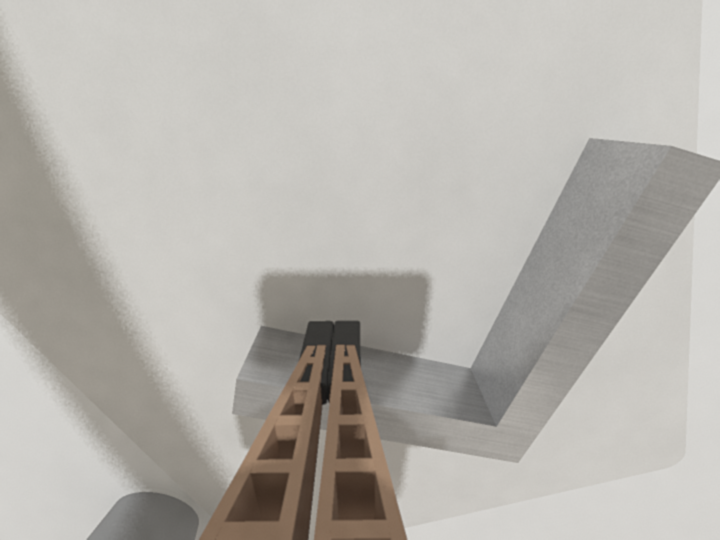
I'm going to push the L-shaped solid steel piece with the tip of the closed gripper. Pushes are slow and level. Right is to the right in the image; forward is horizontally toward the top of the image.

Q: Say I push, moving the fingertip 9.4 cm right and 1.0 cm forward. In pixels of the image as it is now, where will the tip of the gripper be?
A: (593, 304)

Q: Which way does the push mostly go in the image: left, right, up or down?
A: right

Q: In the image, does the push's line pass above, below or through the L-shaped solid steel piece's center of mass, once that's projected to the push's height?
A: Above it

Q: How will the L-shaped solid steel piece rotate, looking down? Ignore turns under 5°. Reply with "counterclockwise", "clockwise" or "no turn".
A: clockwise

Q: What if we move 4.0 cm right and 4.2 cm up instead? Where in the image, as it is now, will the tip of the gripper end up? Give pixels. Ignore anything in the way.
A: (478, 423)

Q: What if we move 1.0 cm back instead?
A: (335, 349)

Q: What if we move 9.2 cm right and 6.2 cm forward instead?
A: (637, 156)
